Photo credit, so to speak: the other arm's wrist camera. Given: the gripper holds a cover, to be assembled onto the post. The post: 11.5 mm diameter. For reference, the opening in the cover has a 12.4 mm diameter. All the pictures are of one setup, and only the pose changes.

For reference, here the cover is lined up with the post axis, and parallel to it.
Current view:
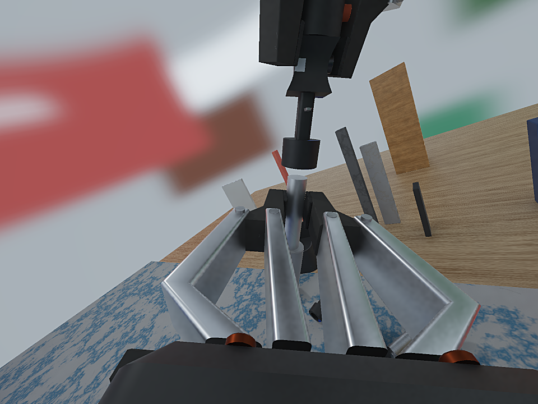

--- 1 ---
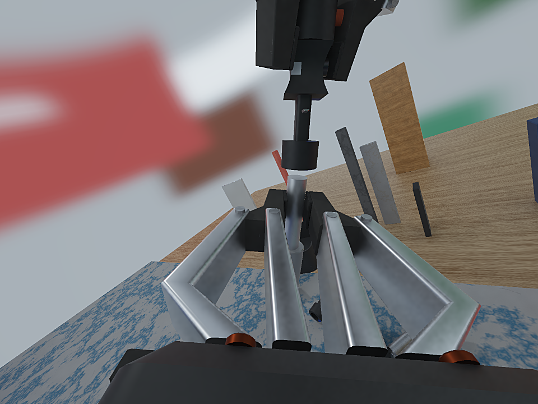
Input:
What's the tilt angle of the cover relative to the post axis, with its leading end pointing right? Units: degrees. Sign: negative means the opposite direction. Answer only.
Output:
2
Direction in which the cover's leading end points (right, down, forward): [-0.02, 0.94, 0.34]

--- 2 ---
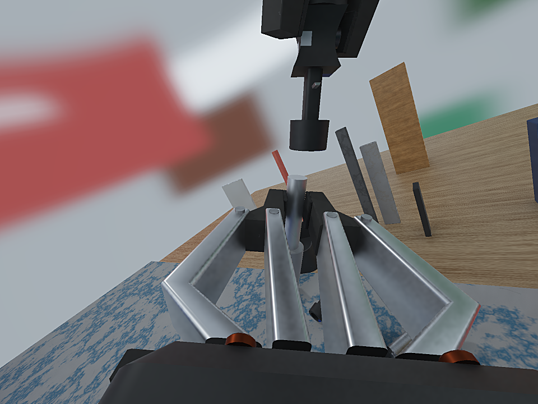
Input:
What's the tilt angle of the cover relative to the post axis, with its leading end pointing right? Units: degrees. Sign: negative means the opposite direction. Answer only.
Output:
3
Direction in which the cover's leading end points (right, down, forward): [0.00, 0.93, 0.37]

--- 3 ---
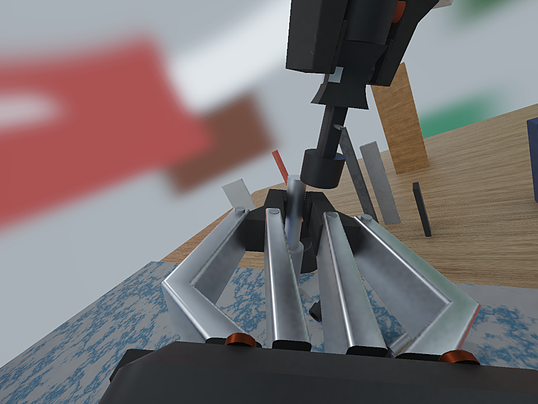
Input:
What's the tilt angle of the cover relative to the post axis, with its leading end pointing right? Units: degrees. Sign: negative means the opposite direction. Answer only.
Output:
-4
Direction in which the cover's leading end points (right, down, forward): [-0.10, 0.88, 0.47]

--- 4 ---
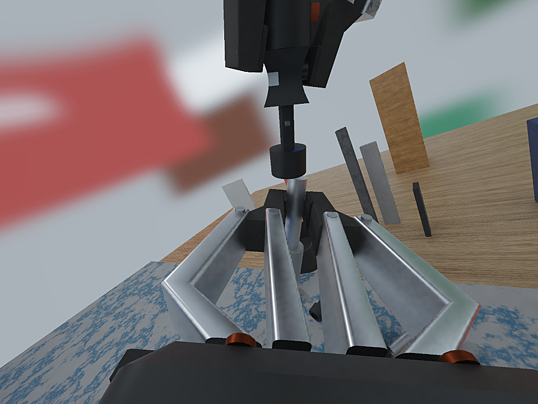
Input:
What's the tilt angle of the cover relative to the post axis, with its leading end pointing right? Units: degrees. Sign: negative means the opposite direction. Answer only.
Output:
7
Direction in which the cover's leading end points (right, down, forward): [0.09, 0.87, 0.49]

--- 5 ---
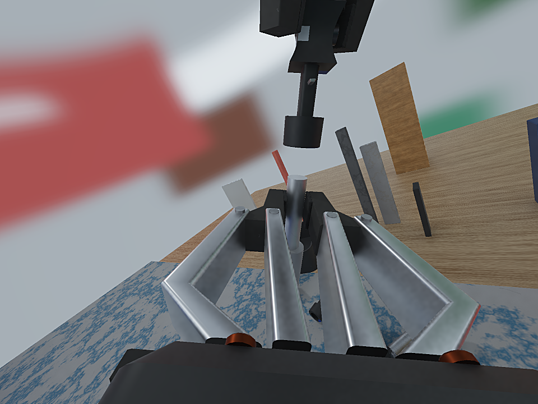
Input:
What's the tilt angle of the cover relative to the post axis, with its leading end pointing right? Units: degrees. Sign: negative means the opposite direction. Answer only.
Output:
0
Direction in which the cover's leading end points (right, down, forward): [-0.05, 0.92, 0.39]

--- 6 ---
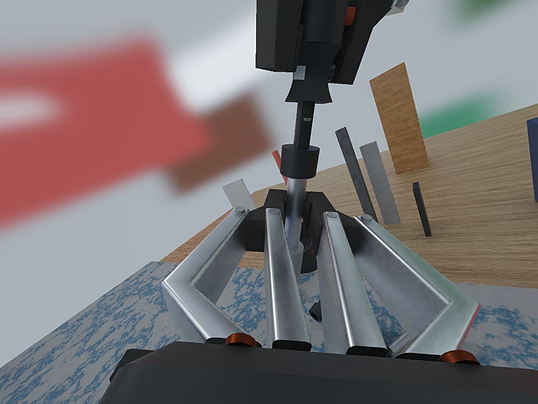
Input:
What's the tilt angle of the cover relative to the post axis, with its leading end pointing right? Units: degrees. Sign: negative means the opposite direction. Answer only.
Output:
-1
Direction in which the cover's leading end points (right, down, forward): [-0.05, 0.90, 0.42]
